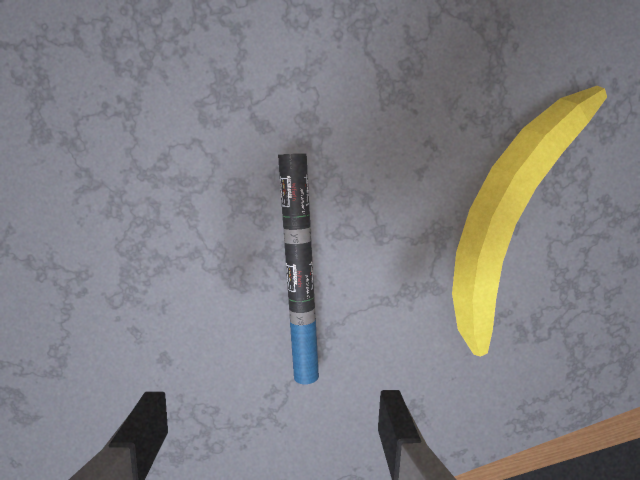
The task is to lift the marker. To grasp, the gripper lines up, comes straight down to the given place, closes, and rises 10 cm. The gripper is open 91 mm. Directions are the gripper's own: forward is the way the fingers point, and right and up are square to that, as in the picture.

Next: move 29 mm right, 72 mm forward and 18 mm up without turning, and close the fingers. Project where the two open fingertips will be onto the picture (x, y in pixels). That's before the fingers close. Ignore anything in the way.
[257, 305] and [402, 306]

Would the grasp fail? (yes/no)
no

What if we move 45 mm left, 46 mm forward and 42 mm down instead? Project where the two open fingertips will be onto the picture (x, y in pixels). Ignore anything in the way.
[122, 421] and [281, 419]

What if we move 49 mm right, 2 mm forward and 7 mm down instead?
[283, 423] and [483, 420]
